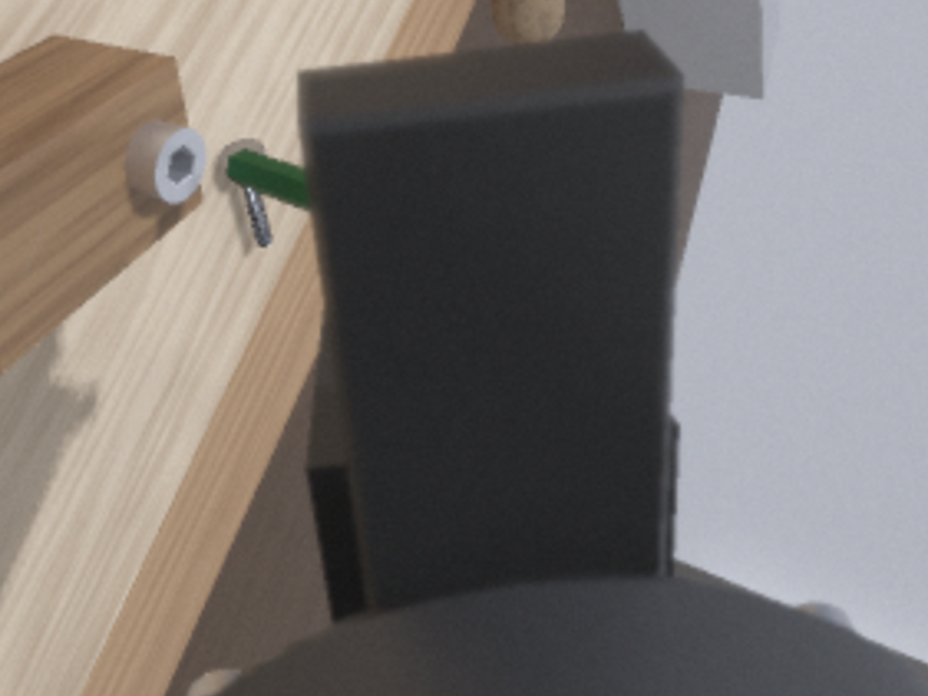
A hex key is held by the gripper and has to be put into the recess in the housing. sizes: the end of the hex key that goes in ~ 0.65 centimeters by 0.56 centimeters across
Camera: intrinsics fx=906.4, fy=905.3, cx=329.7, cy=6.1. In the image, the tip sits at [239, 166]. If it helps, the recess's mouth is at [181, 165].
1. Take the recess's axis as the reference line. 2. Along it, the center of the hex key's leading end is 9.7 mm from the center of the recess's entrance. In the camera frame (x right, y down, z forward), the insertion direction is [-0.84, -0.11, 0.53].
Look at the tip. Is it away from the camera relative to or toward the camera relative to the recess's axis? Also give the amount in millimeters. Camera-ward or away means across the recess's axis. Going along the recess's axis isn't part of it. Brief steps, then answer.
Tip at [239, 166], recess at [181, 165]
Gap along the axis ≈ 9.7 mm
Pushed straight in, it lands at [196, 155]
Its miss has a component of 11.7 px away from the camera
Scale that way ≈ 3.52 px/mm
Offset = 11.7 / 3.52 = 3.3 mm
So: Away, 3.3 mm

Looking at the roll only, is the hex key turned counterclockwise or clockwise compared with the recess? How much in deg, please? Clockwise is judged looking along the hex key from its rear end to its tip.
Can't tell exactly from this view: probably between 19° clockwise and 14° counterclockwise. A closer look or another angle would help.

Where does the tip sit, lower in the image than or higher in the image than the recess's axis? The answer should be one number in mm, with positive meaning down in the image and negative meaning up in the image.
-2.4

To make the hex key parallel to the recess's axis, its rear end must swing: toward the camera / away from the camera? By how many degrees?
Away, 19°
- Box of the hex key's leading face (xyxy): [224, 148, 253, 183]
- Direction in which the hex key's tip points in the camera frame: [-0.63, -0.06, 0.77]
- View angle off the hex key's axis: 36°
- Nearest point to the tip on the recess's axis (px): [224, 177]
